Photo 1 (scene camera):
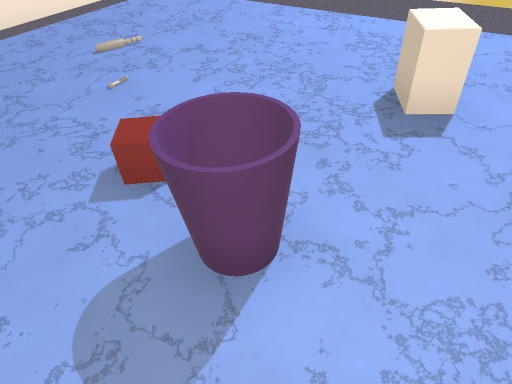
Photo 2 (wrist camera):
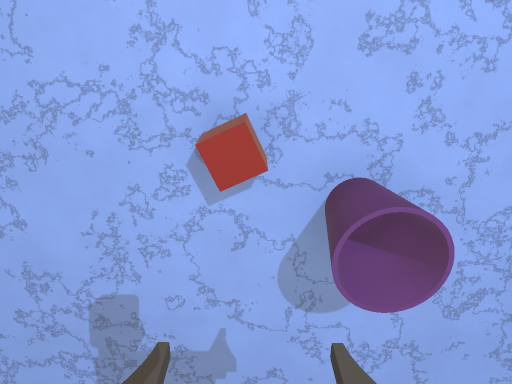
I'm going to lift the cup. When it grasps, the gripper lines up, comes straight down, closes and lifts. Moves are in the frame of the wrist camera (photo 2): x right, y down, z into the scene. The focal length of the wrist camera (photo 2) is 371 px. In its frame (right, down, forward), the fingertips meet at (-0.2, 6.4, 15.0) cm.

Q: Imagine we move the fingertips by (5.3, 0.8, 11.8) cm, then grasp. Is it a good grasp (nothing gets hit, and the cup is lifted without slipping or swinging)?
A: No.

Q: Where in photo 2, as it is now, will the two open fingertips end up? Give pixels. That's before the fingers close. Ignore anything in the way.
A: (281, 290) and (370, 291)

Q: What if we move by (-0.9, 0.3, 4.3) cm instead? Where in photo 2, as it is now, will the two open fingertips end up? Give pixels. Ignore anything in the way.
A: (172, 318) and (297, 319)

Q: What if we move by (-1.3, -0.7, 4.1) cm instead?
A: (163, 300) and (290, 301)
